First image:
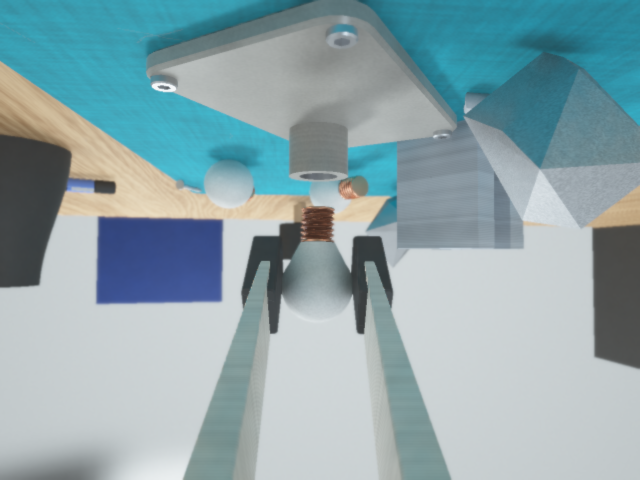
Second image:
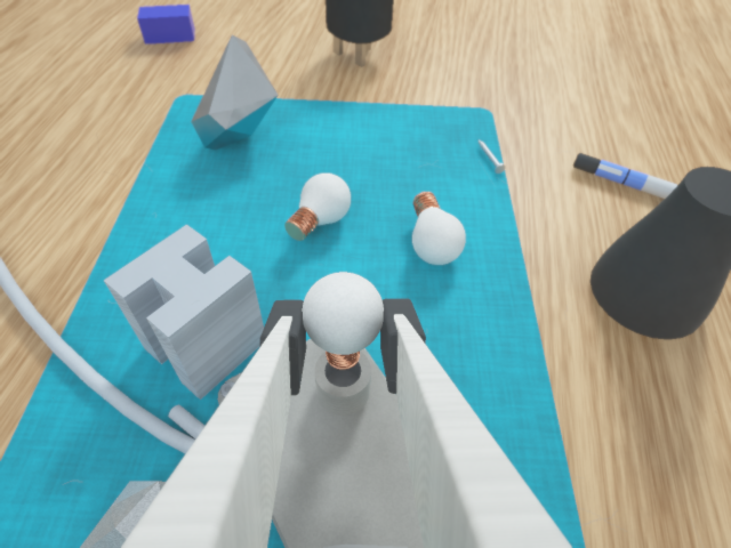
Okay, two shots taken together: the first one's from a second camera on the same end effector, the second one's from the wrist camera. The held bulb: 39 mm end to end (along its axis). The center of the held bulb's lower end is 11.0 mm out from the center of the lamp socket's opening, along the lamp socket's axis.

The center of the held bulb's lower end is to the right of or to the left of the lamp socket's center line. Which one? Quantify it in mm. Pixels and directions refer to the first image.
0.0 mm
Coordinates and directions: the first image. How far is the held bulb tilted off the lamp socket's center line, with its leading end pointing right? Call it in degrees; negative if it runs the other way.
1
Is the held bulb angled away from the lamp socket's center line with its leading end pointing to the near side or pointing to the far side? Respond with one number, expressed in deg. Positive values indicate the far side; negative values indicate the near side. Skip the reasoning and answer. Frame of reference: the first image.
3
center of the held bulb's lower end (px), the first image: (318, 208)
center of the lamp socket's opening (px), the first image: (318, 176)
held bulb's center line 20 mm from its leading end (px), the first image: (317, 266)
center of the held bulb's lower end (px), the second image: (342, 354)
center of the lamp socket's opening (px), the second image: (343, 370)
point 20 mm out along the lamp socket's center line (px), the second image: (342, 341)
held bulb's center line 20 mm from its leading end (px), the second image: (343, 324)
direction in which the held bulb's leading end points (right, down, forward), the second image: [-0.04, 0.59, 0.80]
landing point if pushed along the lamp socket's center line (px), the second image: (342, 369)
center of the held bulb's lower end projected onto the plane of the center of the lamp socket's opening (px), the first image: (318, 176)
